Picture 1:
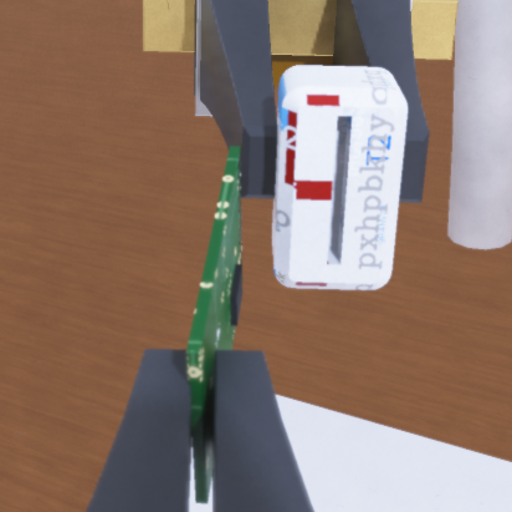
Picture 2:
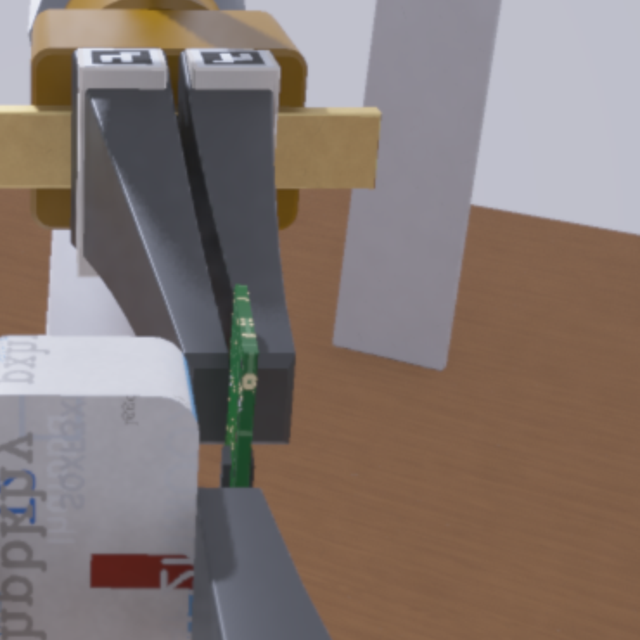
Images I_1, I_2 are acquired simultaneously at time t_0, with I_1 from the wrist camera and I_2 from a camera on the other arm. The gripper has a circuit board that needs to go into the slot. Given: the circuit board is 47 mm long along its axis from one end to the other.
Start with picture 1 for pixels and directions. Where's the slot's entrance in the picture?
[339, 192]

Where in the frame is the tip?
[236, 215]

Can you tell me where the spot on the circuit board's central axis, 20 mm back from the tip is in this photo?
[222, 293]

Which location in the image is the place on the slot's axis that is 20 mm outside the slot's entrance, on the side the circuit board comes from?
[351, 242]

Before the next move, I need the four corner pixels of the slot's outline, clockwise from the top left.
[337, 115], [352, 116], [340, 265], [326, 264]

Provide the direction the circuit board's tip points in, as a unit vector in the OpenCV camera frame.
[0.11, -0.55, 0.83]

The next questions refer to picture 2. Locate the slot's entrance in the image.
[81, 488]

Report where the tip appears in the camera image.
[242, 472]

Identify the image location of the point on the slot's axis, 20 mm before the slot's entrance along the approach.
[81, 404]

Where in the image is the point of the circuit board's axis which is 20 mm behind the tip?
[238, 424]

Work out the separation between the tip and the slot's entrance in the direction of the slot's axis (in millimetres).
7

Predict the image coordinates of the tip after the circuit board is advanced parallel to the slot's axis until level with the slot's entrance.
[249, 504]

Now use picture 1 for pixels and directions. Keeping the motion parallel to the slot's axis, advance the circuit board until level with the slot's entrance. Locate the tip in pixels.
[236, 199]

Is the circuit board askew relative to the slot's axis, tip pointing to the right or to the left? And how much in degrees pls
7° right

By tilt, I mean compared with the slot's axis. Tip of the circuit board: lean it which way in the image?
Left

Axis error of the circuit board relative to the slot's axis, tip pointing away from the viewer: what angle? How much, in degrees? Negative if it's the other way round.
-10

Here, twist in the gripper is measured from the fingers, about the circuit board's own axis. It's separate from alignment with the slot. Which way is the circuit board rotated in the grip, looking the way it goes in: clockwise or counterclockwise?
counterclockwise

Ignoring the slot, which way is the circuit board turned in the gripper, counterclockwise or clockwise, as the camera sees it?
It's turned counterclockwise in the gripper.

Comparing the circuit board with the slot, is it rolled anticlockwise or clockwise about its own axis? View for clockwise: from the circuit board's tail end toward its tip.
Anticlockwise

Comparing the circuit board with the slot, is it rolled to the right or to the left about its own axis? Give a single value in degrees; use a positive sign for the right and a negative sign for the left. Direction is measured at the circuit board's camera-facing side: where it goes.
-2

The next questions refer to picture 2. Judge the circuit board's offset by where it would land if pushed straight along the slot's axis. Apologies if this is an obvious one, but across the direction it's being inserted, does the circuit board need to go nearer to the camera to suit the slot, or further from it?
nearer

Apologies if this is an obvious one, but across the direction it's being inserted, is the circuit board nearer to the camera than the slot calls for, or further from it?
further
